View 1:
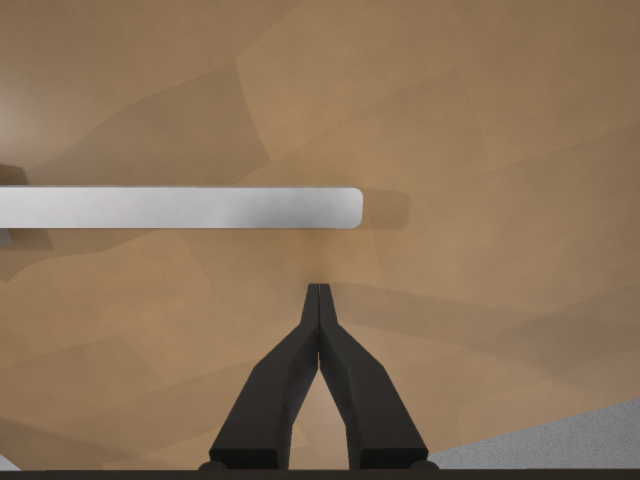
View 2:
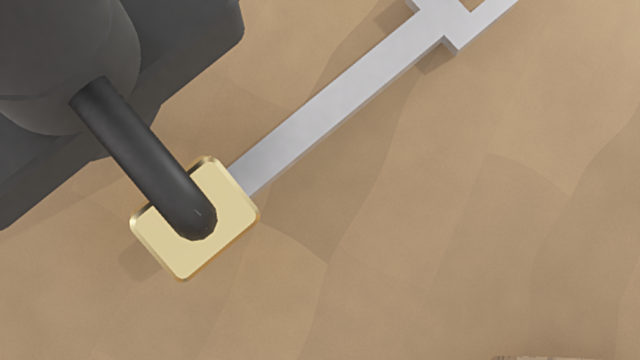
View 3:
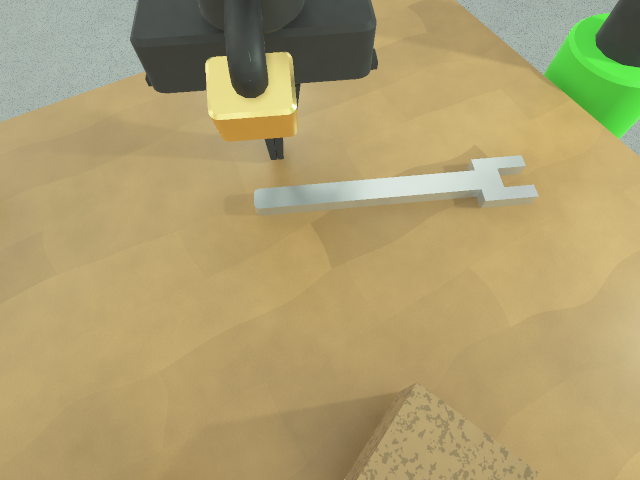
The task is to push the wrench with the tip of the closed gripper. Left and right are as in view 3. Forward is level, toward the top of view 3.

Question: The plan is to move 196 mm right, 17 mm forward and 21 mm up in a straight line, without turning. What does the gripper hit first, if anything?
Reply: Nothing
